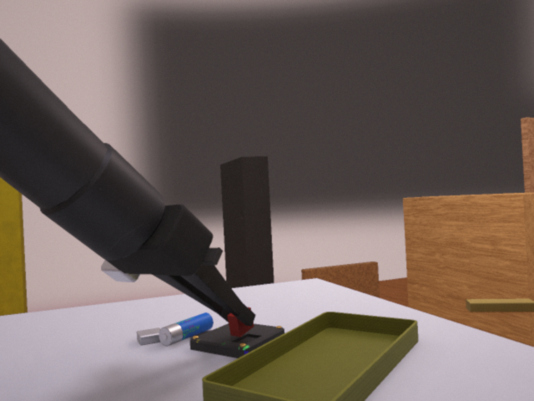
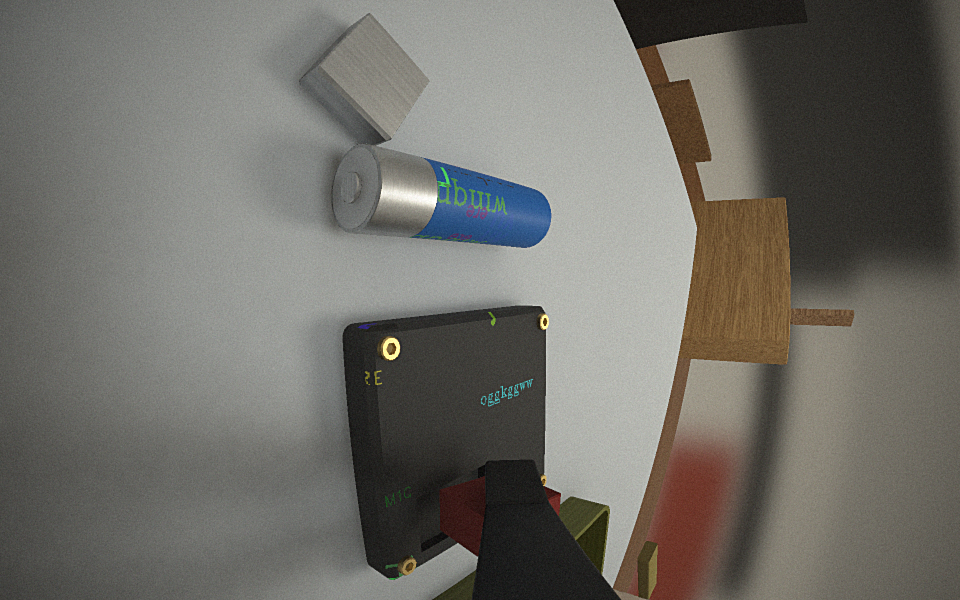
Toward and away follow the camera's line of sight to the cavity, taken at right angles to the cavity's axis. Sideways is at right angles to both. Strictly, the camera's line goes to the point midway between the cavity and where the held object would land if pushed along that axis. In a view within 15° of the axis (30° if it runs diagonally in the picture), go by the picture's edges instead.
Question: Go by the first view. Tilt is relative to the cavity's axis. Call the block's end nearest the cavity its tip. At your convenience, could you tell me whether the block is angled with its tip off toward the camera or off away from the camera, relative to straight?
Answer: Away

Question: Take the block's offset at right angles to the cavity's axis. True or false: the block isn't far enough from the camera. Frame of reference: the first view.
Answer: False

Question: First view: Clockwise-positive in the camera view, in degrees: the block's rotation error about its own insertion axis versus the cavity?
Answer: 3°

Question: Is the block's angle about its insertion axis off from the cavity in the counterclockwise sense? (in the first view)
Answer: No.

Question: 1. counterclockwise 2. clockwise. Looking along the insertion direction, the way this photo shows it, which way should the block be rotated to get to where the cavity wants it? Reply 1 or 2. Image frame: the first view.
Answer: 1

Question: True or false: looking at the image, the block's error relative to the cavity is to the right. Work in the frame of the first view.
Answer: False

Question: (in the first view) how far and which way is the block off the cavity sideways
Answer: 4.0 mm left

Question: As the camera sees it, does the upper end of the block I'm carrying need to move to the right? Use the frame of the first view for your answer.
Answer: Yes
